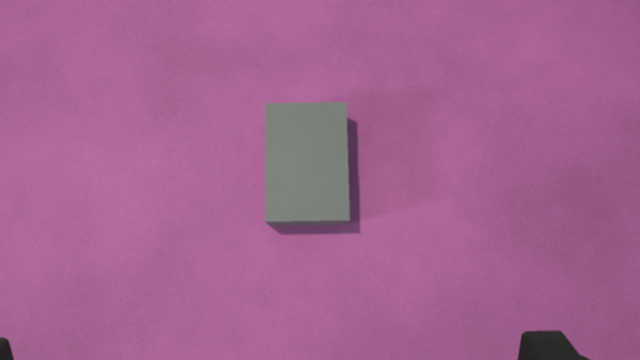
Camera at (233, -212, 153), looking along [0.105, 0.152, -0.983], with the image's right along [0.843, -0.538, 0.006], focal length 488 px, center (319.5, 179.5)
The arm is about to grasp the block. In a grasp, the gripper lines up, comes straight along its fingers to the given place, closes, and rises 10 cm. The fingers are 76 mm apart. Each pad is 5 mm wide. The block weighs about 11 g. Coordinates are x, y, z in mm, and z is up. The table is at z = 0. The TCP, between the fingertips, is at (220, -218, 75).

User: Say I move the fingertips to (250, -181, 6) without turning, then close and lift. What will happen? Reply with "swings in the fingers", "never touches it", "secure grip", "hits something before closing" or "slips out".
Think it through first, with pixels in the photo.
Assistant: Open fingertips: (185, 157) and (431, 155)
Their height above the table: 6 mm
Way in: clear.
The fingers overlap it by 10 mm from their tips.
Width at the pads: 23 mm
Once gripped, the pads press on it head-on.
Weight: about 11 g
Center of mass: (307, 165)
The pads can hold that.
Answer: secure grip

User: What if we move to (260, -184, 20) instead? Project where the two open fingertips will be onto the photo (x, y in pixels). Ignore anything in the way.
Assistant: (210, 135) and (478, 133)

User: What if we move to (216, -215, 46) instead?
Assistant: (73, 329) and (434, 325)
